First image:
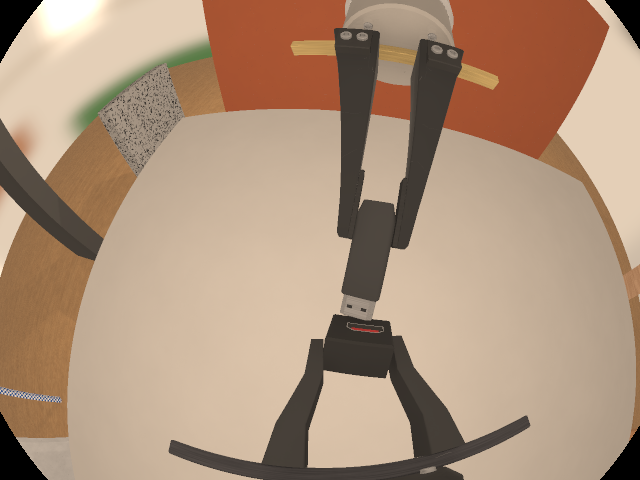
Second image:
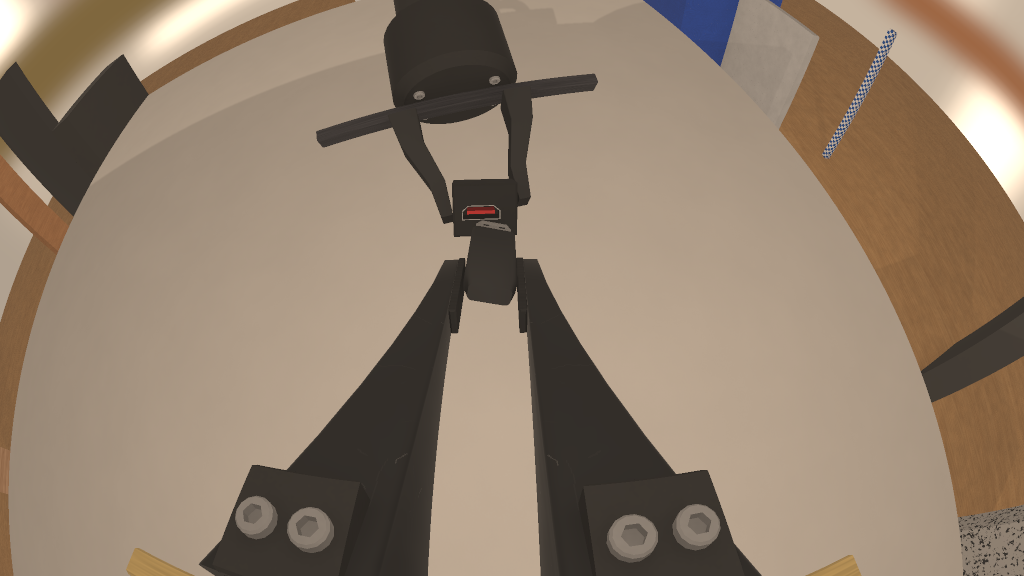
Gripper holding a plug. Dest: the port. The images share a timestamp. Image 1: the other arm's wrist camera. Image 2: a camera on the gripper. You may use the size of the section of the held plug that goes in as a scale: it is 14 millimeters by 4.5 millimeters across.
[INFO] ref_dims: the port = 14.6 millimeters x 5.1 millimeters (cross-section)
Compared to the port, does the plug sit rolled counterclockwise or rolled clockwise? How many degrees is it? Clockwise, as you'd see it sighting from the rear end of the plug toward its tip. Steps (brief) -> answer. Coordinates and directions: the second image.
Across its tip, its midline runs from [476, 224] to [510, 230]
Matched to the port, that would run from [475, 227] to [511, 227]
So it's rolled about 11° clockwise
Answer: 11 degrees clockwise
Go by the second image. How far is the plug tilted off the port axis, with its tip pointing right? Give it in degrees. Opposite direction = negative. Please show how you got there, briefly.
Tip at [493, 227]
30 mm back along its center line: [491, 263]
If it were straight, that would be at [498, 248]
The difference has a component of 7.5 px left
At about 3.05 px/mm, that's 7.5 / 3.05 = 2.5 mm
Its rear end leans asin(2.5 / 30) = 5° that way, so its tip points right
Answer: +5
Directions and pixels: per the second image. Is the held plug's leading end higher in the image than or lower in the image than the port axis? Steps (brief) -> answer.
Tip at [493, 227], port at [481, 212]
Gap along the axis ≈ 1.9 mm
Pushed straight in, it lands at [493, 226]
Its miss has a component of 14.1 px down in the image
Scale that way ≈ 2.44 px/mm
Offset = 14.1 / 2.44 = 5.8 mm
Answer: Lower
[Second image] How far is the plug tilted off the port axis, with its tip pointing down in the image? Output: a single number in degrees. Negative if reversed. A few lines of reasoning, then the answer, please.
Tip at [493, 227]
30 mm back along its center line: [491, 263]
If it were straight, that would be at [498, 248]
The difference has a component of 15.2 px down in the image
At about 2.92 px/mm, that's 15.2 / 2.92 = 5.2 mm
Its rear end leans asin(5.2 / 30) = 10° that way, so its tip points up in the image
Answer: -10
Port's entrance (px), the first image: [365, 328]
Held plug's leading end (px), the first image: [355, 316]
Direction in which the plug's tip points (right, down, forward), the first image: [-0.20, 0.98, -0.02]
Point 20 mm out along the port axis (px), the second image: [482, 223]
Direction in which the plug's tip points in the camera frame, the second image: [-0.02, -0.53, 0.85]
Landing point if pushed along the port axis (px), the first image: [354, 320]
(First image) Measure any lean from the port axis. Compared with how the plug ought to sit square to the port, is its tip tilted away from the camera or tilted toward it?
Toward it
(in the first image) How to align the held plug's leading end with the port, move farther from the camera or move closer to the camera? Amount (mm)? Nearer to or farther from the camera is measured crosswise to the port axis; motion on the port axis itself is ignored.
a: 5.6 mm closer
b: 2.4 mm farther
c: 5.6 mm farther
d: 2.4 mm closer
a
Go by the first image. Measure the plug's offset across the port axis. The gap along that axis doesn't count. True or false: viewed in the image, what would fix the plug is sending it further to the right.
True
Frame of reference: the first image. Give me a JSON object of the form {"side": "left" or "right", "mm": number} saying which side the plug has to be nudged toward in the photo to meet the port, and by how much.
{"side": "right", "mm": 4.9}
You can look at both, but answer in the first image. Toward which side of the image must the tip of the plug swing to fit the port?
Right
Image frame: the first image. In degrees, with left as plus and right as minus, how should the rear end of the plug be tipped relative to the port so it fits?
+4°
